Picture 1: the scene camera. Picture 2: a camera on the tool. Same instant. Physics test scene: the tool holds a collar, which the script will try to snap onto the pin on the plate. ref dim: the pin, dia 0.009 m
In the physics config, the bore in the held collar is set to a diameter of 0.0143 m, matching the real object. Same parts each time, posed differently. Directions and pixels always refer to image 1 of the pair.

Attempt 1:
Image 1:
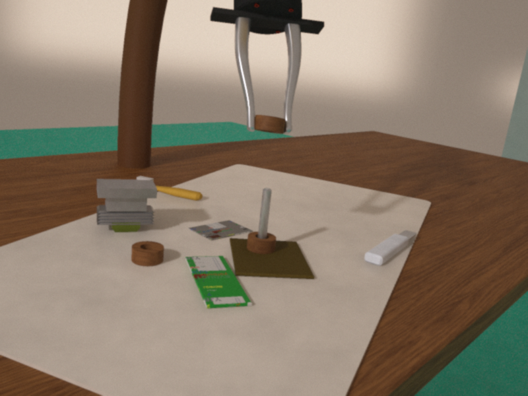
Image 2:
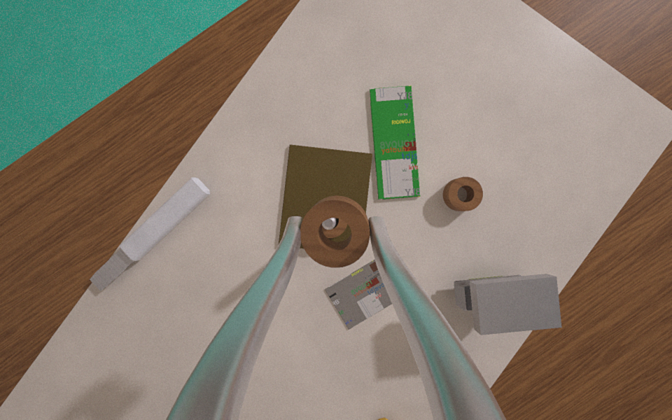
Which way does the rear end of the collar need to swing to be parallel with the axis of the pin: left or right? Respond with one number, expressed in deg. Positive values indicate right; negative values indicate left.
-2.1
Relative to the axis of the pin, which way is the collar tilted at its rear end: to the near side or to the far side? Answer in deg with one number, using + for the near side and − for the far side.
-11.8
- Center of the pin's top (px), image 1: (267, 188)
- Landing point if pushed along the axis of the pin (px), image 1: (262, 188)
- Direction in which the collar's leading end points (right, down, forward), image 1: [-0.15, 0.99, 0.08]

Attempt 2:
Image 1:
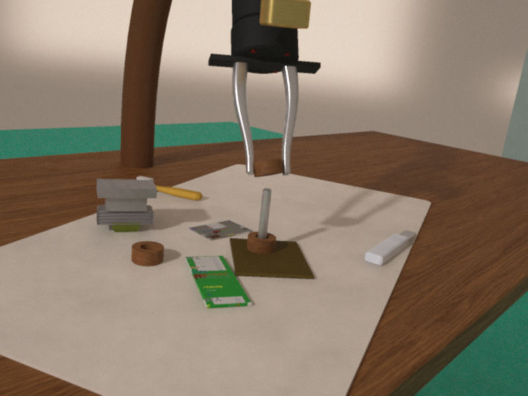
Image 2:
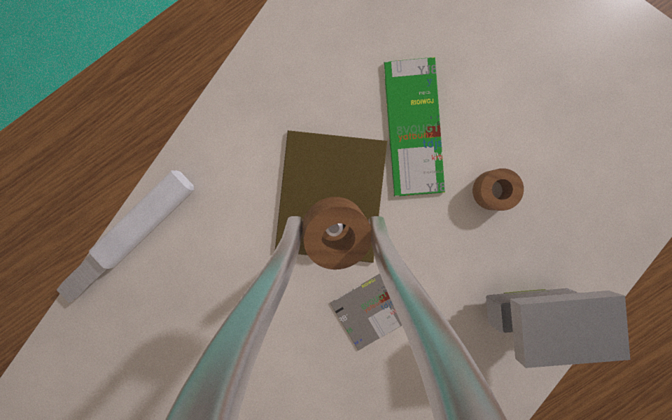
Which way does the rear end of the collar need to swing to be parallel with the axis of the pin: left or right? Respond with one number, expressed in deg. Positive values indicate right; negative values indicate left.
+15.2
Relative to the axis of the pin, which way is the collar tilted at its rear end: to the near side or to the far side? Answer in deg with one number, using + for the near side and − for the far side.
-15.8
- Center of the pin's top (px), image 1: (267, 188)
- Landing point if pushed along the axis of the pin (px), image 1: (267, 188)
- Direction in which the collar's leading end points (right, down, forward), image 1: [0.16, 0.99, 0.01]

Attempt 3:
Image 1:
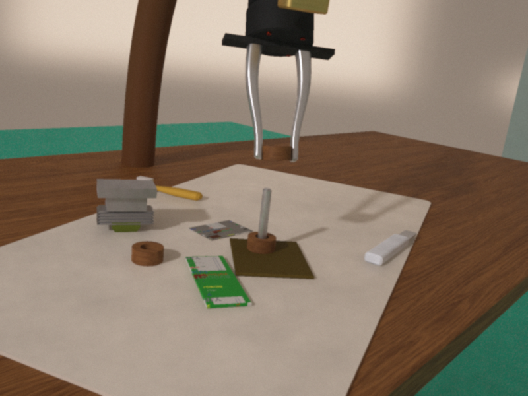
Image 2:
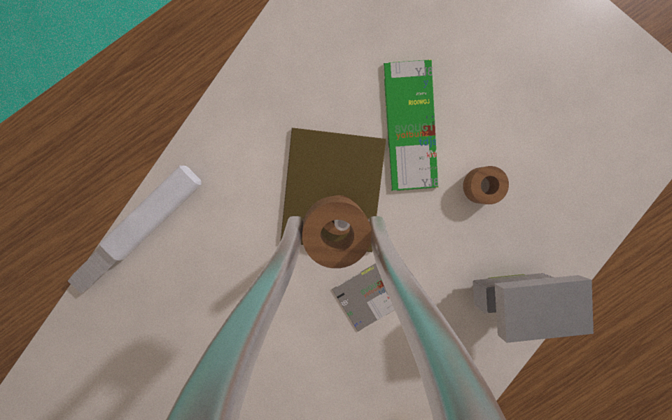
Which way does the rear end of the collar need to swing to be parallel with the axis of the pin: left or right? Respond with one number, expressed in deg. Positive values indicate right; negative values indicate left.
+5.7
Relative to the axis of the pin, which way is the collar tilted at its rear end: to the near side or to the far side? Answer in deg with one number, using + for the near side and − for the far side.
-8.2
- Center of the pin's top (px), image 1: (267, 188)
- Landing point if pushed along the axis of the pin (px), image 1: (272, 189)
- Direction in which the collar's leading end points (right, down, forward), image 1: [-0.01, 0.99, 0.14]

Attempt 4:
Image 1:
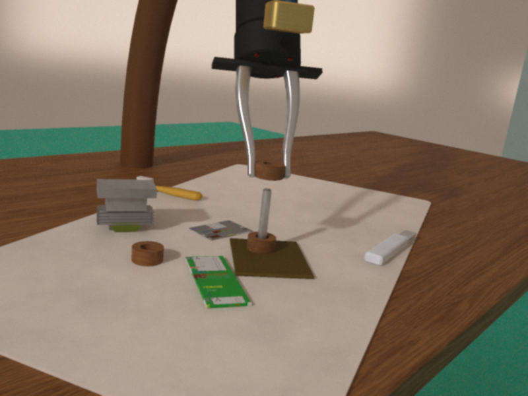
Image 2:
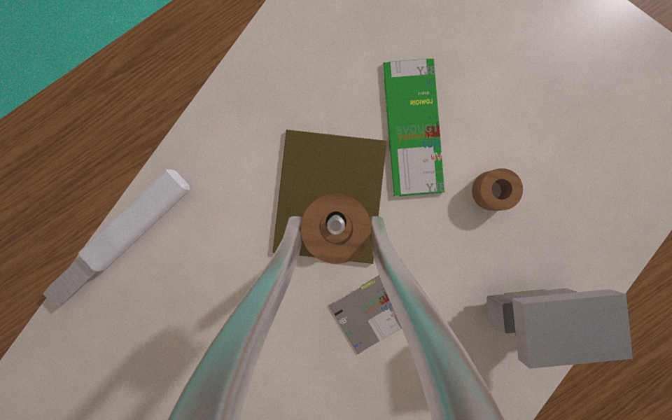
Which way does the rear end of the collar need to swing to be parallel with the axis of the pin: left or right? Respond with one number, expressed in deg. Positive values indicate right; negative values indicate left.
0.0
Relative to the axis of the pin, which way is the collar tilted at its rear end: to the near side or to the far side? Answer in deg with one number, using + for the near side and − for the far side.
0.0
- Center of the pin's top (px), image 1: (267, 188)
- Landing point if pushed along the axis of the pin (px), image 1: (267, 188)
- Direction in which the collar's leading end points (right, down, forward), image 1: [-0.11, 0.95, 0.28]

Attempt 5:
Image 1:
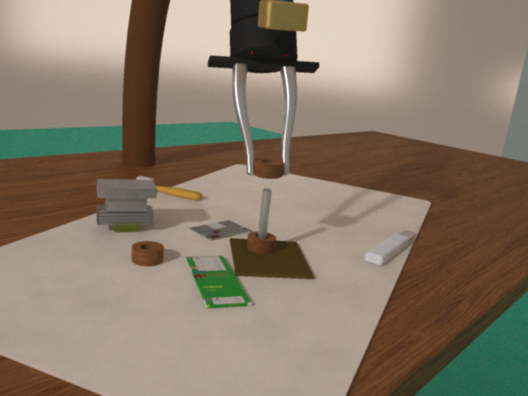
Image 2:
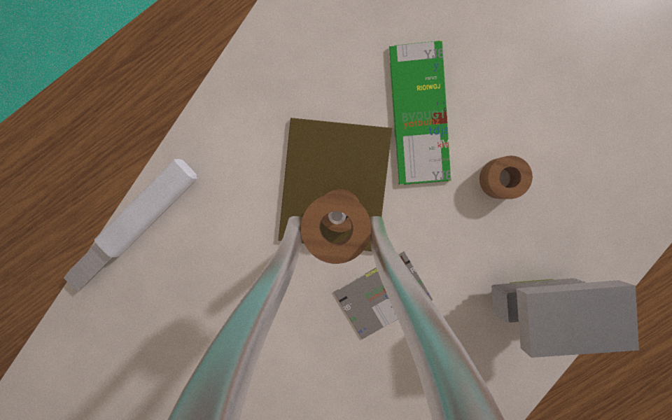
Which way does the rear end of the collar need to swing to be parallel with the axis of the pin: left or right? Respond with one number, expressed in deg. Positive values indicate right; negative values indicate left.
+1.6
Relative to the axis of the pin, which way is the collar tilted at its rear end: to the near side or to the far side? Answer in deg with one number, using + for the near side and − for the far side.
+3.4
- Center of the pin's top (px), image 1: (267, 188)
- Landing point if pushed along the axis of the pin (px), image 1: (266, 187)
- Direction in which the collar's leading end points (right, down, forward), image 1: [-0.08, 0.94, 0.34]
